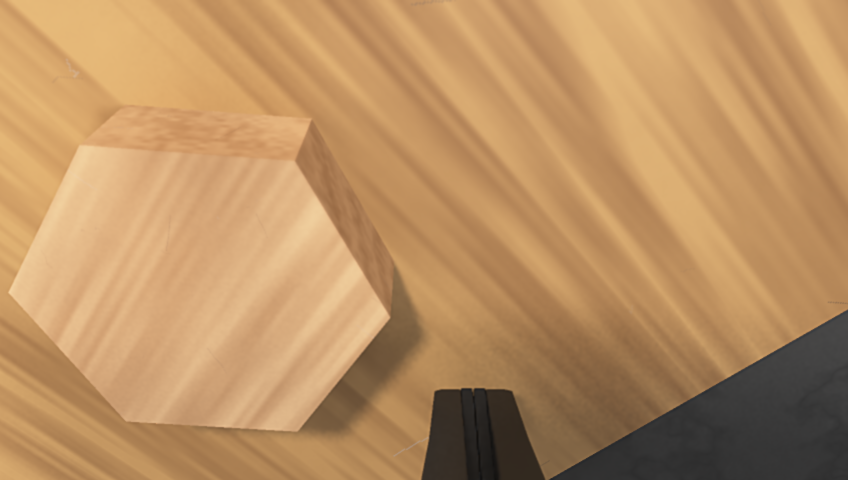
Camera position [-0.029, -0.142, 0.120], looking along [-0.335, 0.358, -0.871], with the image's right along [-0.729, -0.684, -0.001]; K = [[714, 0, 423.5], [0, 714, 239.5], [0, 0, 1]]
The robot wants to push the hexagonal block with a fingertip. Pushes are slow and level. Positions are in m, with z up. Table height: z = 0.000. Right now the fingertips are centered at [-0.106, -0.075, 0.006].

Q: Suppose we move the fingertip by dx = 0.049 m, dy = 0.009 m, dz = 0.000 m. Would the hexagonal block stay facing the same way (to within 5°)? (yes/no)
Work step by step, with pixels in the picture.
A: The push goes from [472, 399] to [255, 289].
In the picture, it goes mostly left.
The center of mass is at [215, 275]. Projected to the push's height, it's at [219, 266].
The push's line passes through the center of mass.
Pushing left, through the center of mass, slides it with almost no turn.
Answer: yes

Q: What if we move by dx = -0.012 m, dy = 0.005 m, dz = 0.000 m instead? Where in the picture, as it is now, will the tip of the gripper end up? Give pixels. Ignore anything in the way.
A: [496, 441]

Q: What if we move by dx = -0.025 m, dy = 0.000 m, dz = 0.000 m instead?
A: [553, 458]
